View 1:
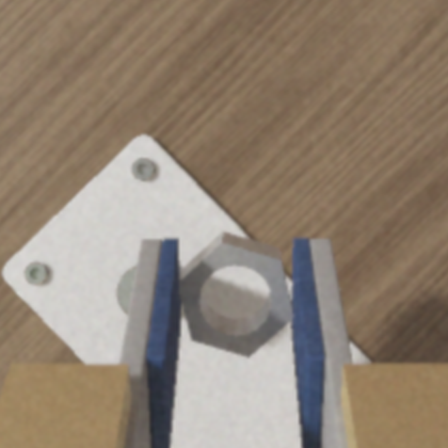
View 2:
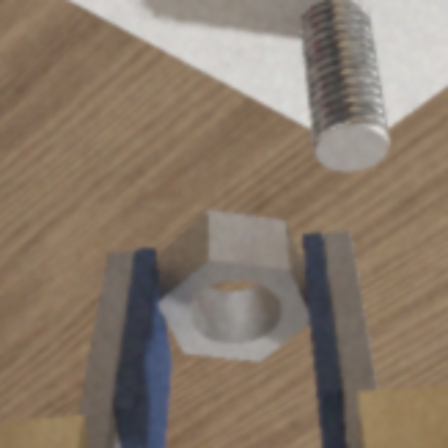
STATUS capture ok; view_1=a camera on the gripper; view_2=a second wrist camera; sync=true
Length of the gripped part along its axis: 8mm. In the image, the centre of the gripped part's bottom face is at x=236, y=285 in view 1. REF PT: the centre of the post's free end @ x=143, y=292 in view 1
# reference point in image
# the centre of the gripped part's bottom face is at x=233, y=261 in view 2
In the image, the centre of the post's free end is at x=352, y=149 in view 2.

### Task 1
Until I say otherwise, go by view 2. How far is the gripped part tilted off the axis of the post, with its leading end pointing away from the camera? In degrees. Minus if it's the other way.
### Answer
11

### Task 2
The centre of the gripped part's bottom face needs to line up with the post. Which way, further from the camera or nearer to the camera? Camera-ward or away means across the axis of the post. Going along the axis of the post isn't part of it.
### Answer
nearer

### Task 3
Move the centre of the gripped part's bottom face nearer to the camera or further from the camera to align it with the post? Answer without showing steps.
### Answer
nearer
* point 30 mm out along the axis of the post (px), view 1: x=123, y=310
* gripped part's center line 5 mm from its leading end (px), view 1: x=235, y=294
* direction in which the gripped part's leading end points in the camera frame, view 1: [0.01, -0.16, 0.99]
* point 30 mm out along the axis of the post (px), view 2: x=379, y=357
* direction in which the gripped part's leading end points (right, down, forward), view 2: [-0.04, -0.65, 0.76]
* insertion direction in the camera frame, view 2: [-0.05, -0.78, 0.62]
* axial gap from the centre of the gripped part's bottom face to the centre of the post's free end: 13.7 mm
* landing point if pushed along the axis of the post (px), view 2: x=228, y=172
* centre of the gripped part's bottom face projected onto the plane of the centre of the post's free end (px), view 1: x=236, y=279
